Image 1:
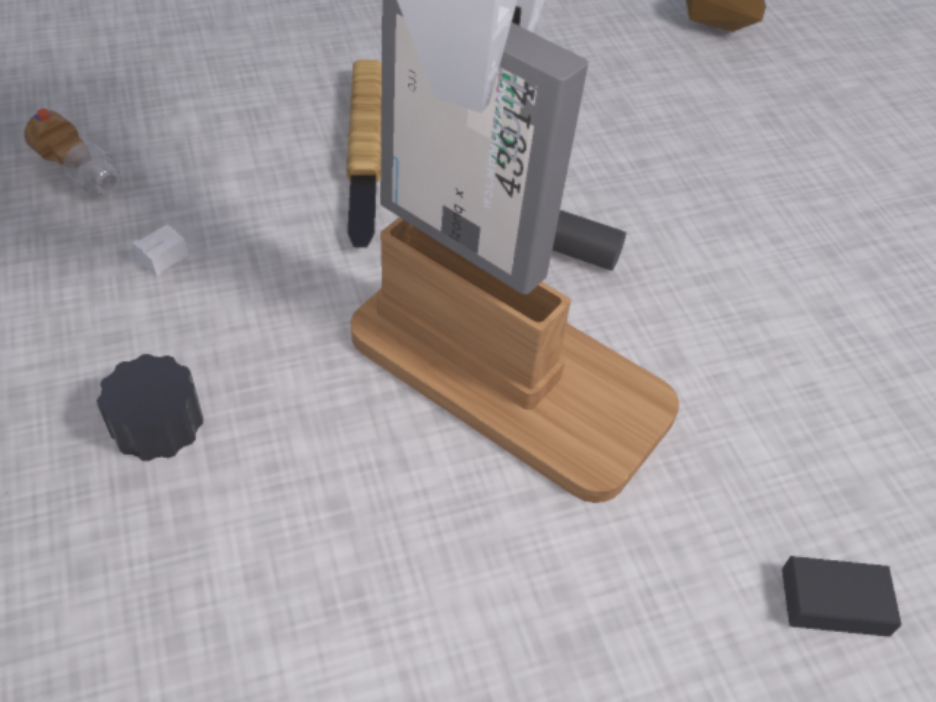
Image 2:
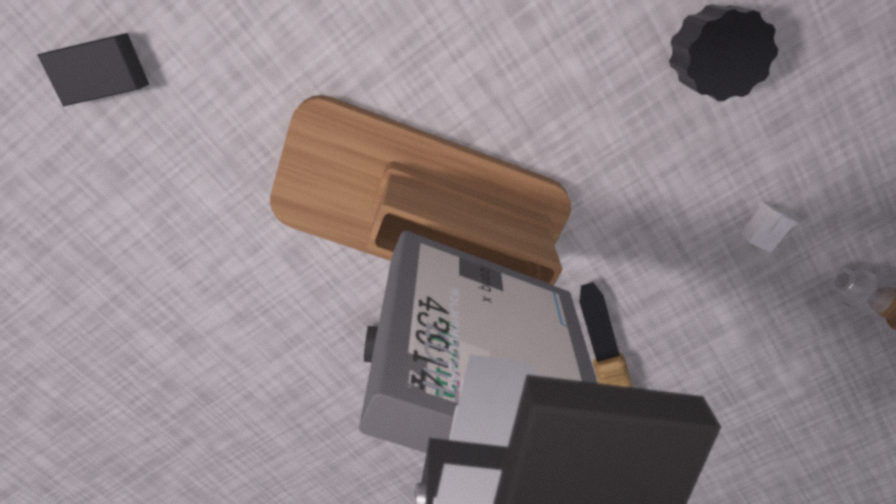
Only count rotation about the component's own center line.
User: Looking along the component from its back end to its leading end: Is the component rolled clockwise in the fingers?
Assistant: Yes
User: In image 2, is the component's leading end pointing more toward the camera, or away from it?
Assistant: Away
